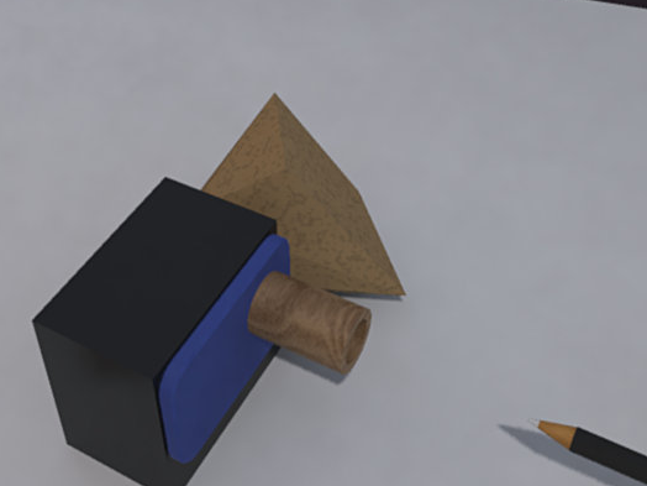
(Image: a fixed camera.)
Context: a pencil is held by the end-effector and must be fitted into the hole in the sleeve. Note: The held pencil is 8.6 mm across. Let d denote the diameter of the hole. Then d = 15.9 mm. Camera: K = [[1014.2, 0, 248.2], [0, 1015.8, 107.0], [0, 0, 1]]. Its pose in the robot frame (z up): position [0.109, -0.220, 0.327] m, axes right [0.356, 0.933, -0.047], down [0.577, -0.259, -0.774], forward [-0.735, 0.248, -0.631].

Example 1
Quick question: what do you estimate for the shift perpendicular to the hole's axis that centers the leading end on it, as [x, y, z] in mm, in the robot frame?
[-0.6, 0.7, 0.5]
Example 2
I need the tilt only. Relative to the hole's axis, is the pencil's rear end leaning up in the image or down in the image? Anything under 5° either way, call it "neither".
neither
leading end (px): (527, 419)
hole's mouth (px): (356, 341)
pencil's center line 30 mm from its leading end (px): (626, 461)
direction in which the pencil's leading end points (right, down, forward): [-0.86, -0.29, 0.43]
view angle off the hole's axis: 75°
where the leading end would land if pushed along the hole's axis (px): (355, 344)
